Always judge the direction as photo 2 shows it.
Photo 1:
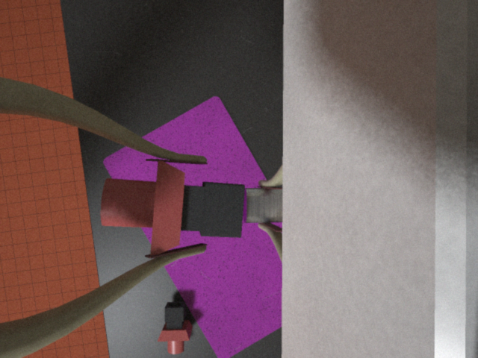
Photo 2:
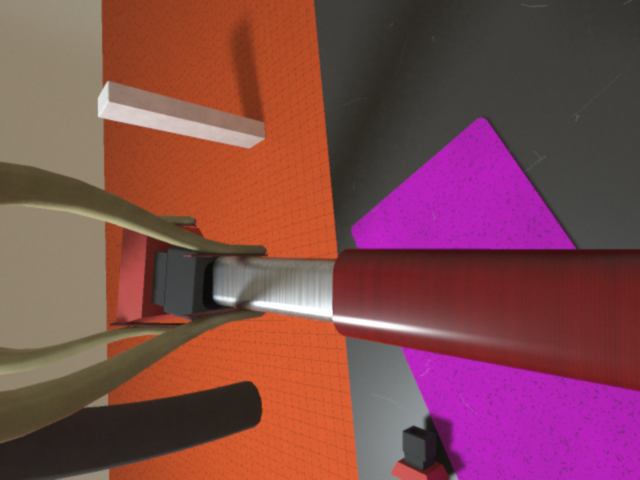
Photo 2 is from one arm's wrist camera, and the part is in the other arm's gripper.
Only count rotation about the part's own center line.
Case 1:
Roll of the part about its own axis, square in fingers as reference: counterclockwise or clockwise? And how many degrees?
Counterclockwise, 0.1°

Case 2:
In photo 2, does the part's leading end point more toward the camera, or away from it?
Toward
